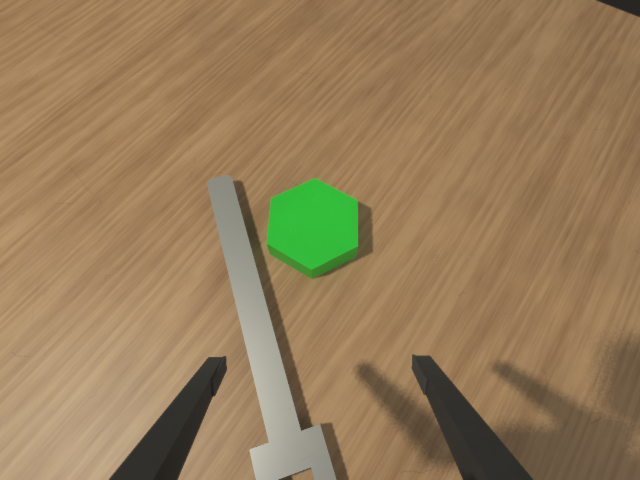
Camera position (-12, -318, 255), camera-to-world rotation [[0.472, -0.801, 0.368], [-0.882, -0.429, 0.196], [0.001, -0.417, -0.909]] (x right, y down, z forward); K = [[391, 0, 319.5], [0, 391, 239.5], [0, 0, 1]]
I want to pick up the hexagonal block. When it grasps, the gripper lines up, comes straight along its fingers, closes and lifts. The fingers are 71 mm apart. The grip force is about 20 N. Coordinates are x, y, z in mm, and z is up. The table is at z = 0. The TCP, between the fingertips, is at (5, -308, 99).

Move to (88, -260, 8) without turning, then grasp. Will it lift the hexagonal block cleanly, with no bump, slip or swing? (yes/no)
yes
